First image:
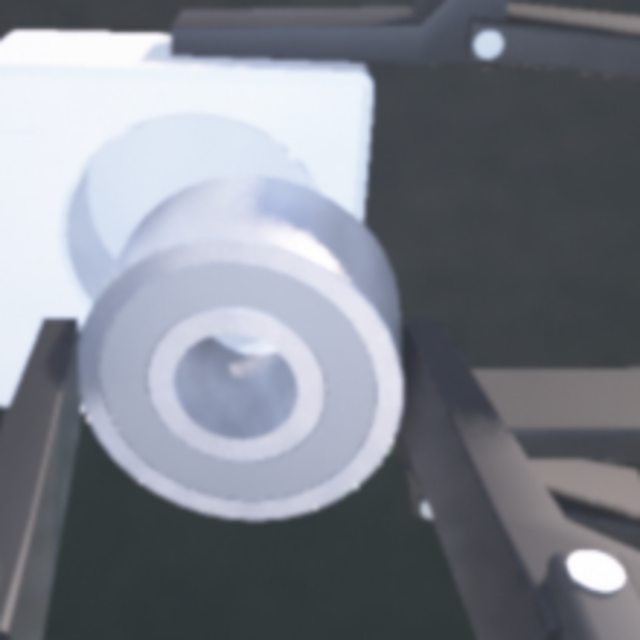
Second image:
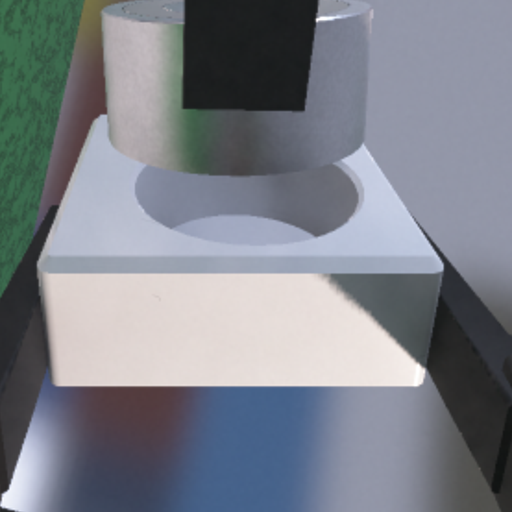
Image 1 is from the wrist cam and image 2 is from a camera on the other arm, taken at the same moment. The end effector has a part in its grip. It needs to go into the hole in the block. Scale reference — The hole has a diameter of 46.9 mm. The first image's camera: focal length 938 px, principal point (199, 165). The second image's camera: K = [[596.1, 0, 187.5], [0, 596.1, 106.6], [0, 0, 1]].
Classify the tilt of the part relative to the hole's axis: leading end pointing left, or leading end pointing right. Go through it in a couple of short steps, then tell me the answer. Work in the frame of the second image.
Leading end at (234, 128)
10 mm back along its center line: (234, 76)
If it were straight, that would be at (236, 77)
The difference has a component of 1.7 px left
At about 5.55 px/mm, that's 1.7 / 5.55 = 0.3 mm
Its rear end leans asin(0.3 / 10) = 2° that way, so its leading end points right
=> Right
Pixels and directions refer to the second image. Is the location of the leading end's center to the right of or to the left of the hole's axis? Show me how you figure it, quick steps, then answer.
Leading end at (234, 128), hole at (244, 179)
Gap along the axis ≈ 16.3 mm
Pushed straight in, it lands at (232, 205)
Its miss has a component of 11.7 px left
Scale that way ≈ 4.92 px/mm
Offset = 11.7 / 4.92 = 2.4 mm
=> Left
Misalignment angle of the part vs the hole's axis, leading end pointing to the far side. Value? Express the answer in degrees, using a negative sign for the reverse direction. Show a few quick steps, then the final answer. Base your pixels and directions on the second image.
Leading end at (234, 128)
10 mm back along its center line: (234, 76)
If it were straight, that would be at (236, 77)
The difference has a component of 1.5 px to the far side
At about 1.7 px/mm, that's 1.5 / 1.7 = 0.9 mm
Its rear end leans asin(0.9 / 10) = 5° that way, so its leading end points to the near side
=> -5
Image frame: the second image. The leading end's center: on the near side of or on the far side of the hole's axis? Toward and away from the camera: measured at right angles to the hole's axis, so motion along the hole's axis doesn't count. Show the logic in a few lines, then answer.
The second image: leading end at (234, 128), hole at (244, 179)
The first image: leading end at (253, 307), hole at (194, 243)
Let g be the gap along the axis, d the offset away from the second image's camera, and s the offset to the right in the second image
s ≈ -2.4 mm
In the second image it looks 9.3 mm out along the axis: 0.89 g + 0.46 d = 9.3
In the first image it looks 11.2 mm across the axis (right is positive): -1.0 d - 0.06 s = 11.2
Solving: g = 16.2 mm, d = -11.1 mm
=> Near side
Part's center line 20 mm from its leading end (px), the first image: (237, 376)
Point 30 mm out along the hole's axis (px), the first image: (179, 328)
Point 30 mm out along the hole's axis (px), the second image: (250, 42)
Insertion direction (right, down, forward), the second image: [0.00, 0.93, 0.36]
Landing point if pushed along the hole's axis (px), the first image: (254, 263)
